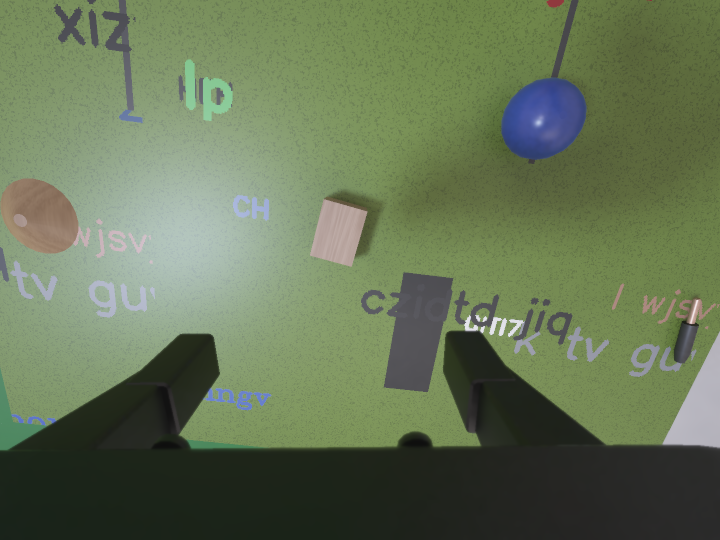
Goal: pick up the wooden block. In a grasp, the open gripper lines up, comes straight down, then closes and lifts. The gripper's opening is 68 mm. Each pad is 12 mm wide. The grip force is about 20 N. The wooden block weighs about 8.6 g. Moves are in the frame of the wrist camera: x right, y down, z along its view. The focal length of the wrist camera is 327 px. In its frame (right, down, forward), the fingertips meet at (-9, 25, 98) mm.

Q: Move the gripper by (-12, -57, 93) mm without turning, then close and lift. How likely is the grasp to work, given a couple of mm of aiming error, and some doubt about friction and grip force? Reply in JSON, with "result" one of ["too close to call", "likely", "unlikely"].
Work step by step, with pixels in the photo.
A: Open fingertips: (265, 216) and (381, 214)
Their height above the table: 9 mm
Way in: clear.
The fingers overlap it by 8 mm from their tips.
Width at the pads: 25 mm
Once gripped, the pads press on it head-on.
Weight: about 8.6 g
Center of mass: (339, 231), 11 mm horizontally from the middle of where it's gripped
The pads can hold that.
Answer: {"result": "likely"}

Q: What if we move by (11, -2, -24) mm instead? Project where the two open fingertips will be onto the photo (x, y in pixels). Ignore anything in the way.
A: (220, 375) and (519, 372)

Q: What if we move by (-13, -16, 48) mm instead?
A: (235, 292) and (387, 290)

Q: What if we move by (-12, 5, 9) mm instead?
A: (194, 362) and (401, 360)
